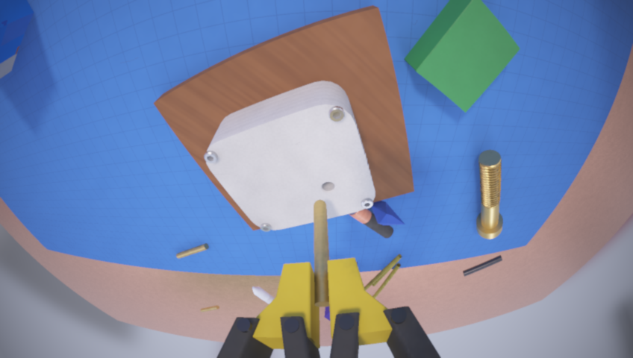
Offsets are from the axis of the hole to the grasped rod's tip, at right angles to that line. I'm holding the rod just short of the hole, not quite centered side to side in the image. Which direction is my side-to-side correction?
Rightward.
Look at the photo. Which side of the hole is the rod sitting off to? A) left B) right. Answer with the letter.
A
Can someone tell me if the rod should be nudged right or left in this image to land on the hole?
It should be nudged right.
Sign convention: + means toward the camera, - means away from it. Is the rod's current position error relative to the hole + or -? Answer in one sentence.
The error is -.
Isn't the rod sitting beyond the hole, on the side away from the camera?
Yes
